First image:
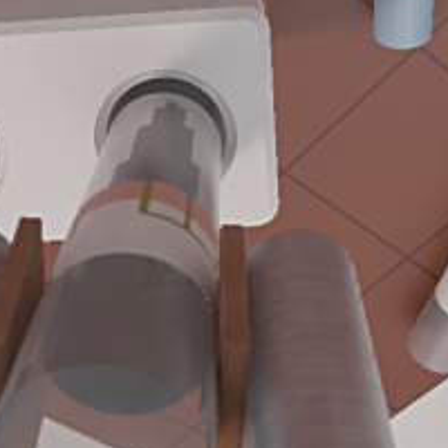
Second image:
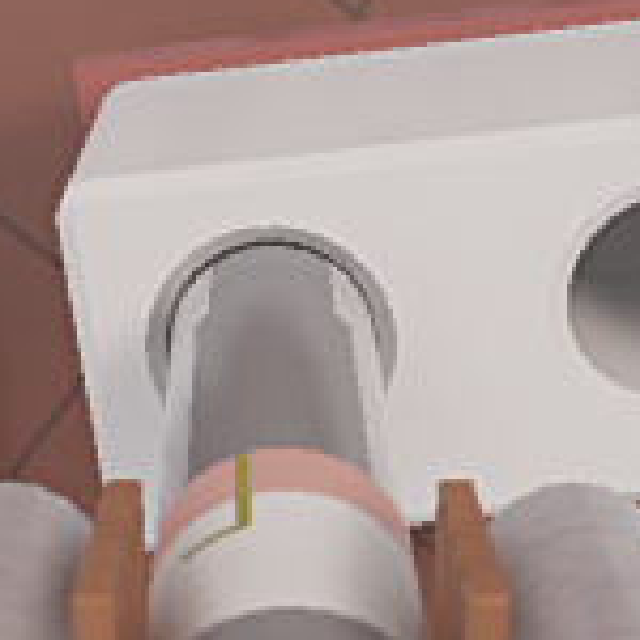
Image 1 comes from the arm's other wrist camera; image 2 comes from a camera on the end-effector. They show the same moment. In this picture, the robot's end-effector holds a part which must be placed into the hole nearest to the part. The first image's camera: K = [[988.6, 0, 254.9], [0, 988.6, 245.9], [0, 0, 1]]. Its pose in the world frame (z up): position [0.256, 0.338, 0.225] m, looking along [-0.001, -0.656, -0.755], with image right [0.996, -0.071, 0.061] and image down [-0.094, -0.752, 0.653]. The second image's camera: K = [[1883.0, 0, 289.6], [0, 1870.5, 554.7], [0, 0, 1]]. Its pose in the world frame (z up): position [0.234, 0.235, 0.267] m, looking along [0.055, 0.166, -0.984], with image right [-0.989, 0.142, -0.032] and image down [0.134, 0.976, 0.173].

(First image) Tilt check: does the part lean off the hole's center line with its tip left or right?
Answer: Right
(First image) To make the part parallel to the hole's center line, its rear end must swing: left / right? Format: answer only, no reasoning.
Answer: Right
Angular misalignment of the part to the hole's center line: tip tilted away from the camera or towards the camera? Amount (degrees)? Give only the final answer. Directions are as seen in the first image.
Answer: Away, 3°
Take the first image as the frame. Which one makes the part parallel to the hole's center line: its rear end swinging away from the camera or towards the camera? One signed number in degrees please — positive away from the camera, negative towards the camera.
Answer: 3
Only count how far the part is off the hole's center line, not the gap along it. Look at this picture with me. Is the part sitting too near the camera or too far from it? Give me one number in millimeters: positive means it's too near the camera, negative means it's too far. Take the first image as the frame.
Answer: -1.2 mm
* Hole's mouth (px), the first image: (165, 139)
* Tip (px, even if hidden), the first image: (164, 147)
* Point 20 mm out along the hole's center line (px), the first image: (161, 183)
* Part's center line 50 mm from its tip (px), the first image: (140, 268)
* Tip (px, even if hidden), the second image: (272, 338)
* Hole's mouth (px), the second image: (271, 347)
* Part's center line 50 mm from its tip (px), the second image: (284, 599)
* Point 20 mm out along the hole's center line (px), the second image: (269, 425)
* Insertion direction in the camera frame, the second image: [0.00, -0.43, 0.90]
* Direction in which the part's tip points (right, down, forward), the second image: [-0.02, -0.47, 0.88]
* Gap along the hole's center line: 0.6 mm
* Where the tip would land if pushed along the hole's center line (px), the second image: (272, 336)
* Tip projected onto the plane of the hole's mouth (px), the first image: (164, 145)
